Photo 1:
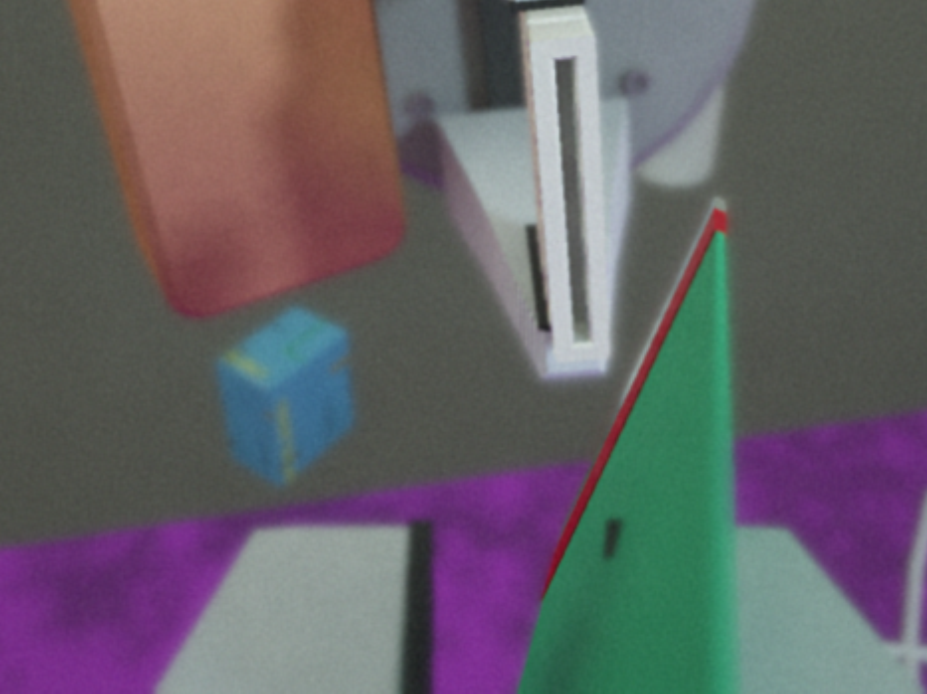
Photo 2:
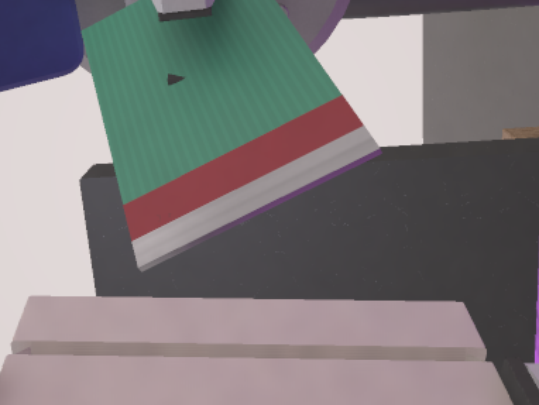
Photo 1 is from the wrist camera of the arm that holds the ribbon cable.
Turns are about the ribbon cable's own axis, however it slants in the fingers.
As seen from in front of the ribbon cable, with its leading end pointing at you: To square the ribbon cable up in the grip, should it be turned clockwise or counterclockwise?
clockwise

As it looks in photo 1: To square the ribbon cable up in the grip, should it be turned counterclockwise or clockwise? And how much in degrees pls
20° counterclockwise

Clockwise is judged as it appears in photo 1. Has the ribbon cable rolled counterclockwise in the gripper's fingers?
no
